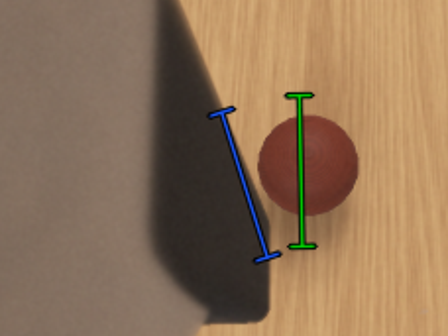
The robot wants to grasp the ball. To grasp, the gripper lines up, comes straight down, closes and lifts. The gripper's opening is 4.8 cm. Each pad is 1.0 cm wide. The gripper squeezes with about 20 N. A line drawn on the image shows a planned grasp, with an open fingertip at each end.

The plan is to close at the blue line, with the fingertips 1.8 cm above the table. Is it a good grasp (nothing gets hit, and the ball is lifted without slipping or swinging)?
No
